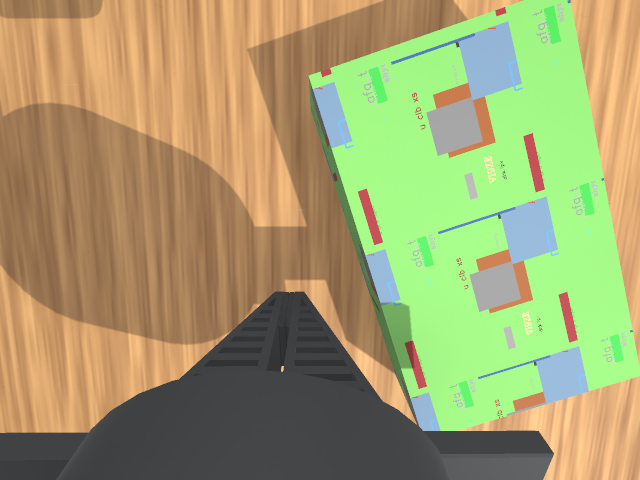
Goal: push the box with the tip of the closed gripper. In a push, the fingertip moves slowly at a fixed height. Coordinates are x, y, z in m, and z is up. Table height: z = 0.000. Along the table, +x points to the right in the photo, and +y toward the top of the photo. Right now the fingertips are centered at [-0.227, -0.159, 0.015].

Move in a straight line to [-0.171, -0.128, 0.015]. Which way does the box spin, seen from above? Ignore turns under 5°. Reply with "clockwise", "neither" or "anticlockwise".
neither

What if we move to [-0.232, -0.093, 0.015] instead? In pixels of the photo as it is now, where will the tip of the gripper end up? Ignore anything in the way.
[274, 139]

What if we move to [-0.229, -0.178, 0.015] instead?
[285, 354]
